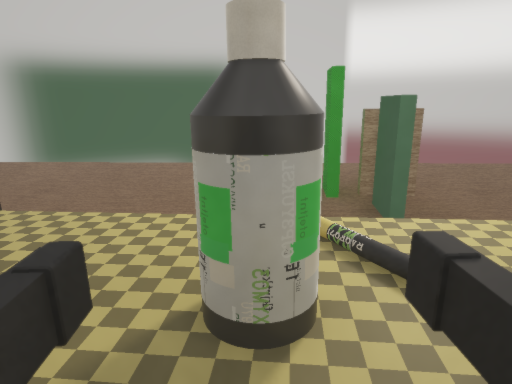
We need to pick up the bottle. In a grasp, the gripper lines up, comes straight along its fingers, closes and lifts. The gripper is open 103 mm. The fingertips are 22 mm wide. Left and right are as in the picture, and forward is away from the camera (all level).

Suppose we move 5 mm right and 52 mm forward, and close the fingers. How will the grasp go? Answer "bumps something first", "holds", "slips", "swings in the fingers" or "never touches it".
slips

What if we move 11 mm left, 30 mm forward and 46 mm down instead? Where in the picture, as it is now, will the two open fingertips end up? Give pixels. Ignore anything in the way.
[113, 333] and [343, 325]
